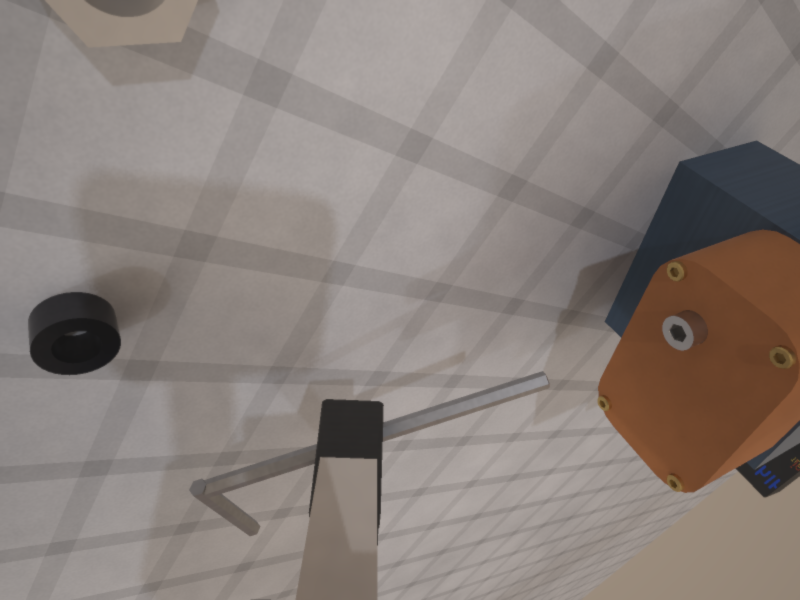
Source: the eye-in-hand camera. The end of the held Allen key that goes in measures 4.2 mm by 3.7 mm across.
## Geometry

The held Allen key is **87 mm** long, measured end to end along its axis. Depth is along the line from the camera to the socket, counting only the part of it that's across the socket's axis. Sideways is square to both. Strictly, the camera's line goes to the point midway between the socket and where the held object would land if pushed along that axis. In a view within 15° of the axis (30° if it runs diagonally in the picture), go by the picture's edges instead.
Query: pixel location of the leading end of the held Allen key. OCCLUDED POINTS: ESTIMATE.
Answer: [546, 379]

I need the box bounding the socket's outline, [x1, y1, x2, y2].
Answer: [669, 324, 685, 342]

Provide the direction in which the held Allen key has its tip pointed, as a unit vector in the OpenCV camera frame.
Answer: [0.95, -0.31, -0.01]

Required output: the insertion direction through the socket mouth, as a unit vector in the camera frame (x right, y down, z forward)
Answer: [0.89, -0.28, 0.36]

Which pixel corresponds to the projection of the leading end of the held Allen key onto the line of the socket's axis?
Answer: [558, 384]

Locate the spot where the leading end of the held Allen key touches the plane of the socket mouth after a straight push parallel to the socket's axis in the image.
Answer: [663, 330]

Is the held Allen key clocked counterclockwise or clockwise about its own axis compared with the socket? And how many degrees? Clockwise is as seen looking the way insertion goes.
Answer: 1° clockwise

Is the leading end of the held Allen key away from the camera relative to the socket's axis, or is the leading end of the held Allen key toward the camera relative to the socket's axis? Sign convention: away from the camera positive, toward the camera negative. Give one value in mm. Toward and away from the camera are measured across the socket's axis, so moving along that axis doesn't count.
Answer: +3.7

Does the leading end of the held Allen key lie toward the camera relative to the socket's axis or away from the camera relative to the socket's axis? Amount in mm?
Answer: 3.7 mm away

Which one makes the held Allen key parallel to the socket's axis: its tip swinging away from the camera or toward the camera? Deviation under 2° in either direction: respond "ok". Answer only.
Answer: Away

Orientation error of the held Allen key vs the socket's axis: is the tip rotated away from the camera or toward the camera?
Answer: Toward

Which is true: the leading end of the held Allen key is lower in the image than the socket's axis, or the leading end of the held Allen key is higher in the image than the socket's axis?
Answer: Higher

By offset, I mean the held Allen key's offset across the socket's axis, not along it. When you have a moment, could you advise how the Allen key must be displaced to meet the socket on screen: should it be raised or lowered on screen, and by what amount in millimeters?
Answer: Lowered, 2.0 mm
